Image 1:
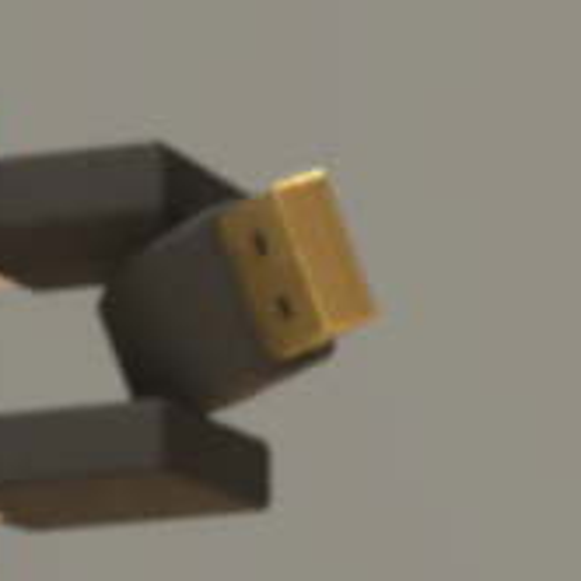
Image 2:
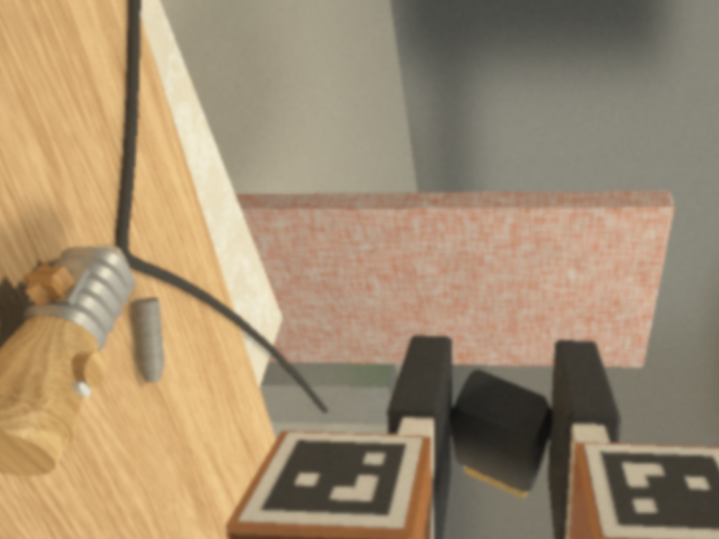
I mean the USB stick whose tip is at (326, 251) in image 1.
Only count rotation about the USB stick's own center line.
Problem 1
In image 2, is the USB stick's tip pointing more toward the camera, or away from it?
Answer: Away
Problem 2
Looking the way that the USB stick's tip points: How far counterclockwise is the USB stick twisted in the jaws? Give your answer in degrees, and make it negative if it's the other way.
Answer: -21
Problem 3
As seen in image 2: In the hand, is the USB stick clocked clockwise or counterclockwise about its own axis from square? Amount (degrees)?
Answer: 21 degrees clockwise
